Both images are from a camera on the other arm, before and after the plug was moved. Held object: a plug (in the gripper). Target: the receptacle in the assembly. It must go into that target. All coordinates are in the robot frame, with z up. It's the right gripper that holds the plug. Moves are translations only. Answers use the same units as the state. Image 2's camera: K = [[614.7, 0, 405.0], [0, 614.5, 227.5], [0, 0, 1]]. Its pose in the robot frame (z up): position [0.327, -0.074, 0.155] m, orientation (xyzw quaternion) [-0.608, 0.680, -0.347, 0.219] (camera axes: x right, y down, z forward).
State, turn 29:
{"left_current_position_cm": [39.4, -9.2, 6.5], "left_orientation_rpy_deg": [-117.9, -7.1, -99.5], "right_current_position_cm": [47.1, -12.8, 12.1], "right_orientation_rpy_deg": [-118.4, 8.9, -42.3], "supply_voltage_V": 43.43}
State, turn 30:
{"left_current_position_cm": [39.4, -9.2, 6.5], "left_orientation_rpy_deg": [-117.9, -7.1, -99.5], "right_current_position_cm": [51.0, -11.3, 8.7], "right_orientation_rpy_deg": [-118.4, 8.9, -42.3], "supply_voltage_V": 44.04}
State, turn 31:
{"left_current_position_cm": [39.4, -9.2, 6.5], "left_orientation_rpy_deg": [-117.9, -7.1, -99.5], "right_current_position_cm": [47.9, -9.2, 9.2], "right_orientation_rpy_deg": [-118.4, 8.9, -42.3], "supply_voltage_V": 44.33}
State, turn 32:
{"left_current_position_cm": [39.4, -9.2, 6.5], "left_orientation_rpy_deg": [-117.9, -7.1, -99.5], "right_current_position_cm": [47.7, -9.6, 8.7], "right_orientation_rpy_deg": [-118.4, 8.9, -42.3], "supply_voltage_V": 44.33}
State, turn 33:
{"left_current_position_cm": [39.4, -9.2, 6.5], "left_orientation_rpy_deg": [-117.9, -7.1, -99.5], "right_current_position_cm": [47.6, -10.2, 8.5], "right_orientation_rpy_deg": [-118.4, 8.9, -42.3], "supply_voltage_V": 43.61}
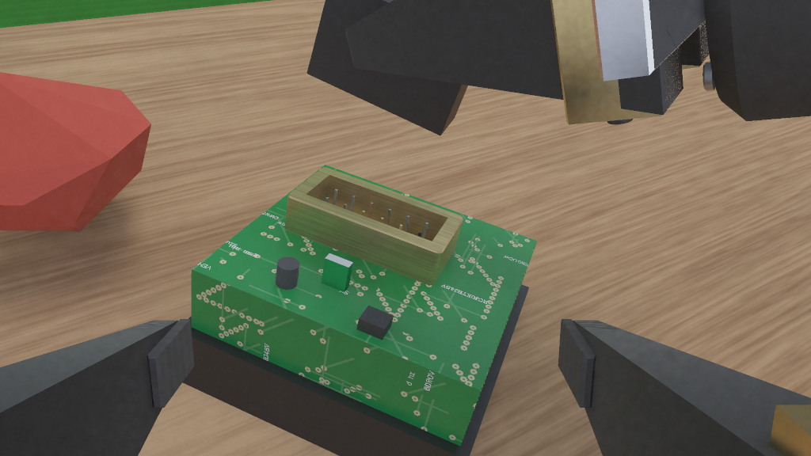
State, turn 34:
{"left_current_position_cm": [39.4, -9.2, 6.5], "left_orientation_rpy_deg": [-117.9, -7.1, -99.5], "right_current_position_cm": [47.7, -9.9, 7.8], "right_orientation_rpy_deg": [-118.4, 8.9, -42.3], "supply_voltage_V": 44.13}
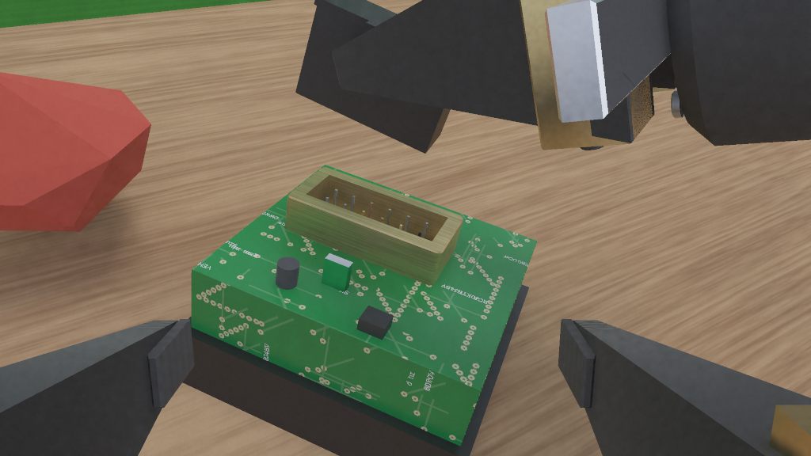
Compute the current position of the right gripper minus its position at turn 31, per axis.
[-0.2, -0.7, -1.4]
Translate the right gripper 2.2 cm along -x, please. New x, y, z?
[45.5, -9.9, 7.8]
